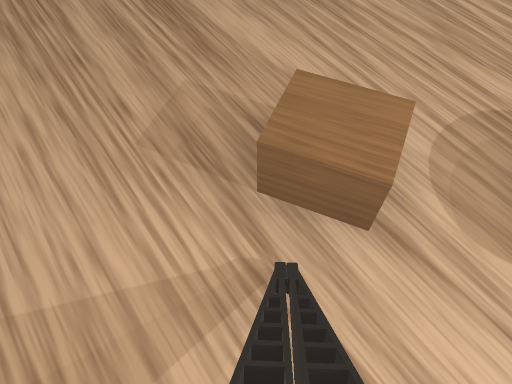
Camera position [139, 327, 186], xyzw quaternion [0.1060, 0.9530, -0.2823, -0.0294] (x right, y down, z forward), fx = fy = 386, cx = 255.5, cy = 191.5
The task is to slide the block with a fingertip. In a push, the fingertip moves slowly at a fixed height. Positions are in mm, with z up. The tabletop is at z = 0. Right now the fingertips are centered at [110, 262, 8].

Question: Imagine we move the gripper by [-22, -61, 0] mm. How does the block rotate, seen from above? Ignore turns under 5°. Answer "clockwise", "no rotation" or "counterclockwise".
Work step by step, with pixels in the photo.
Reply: The push goes from [285, 269] to [295, 163].
In the photo, it goes mostly up.
The center of mass is at [332, 148]. Projected to the push's height, it's at [328, 164].
The push's line passes left of the center of mass.
Pushing up, left of the center of mass, turns it clockwise.
Answer: clockwise
